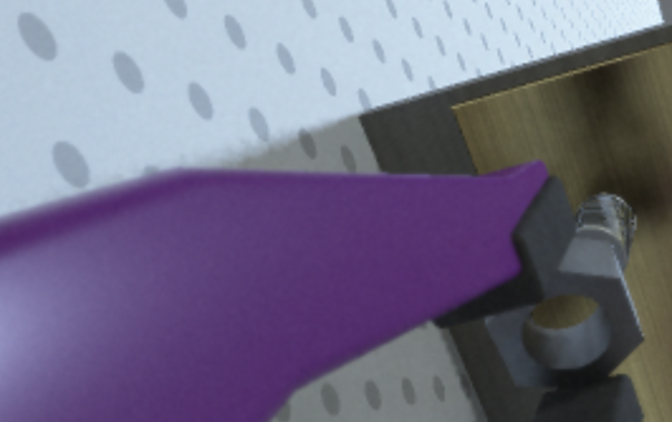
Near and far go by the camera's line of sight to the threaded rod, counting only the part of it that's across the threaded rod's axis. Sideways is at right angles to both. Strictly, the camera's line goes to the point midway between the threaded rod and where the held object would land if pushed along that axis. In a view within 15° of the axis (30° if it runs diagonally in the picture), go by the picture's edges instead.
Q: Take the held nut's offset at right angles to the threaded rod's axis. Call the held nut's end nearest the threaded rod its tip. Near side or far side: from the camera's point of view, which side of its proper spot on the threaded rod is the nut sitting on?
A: Near side

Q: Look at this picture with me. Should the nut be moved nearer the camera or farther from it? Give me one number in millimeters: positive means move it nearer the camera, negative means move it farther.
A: -3.5 mm

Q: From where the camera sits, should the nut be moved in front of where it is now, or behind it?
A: behind

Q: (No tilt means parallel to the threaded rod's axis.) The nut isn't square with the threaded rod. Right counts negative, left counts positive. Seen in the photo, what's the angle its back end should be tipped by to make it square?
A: 17.0°

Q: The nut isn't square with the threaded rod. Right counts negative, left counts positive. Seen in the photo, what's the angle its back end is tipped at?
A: -17.0°

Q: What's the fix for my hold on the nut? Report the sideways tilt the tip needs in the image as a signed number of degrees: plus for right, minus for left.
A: 17.0°

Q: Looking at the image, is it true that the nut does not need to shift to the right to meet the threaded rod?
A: No

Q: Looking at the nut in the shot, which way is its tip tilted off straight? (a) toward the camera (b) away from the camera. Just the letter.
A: a

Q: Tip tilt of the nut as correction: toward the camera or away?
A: As correction, the tip should be tilted 6.6° away from the camera.
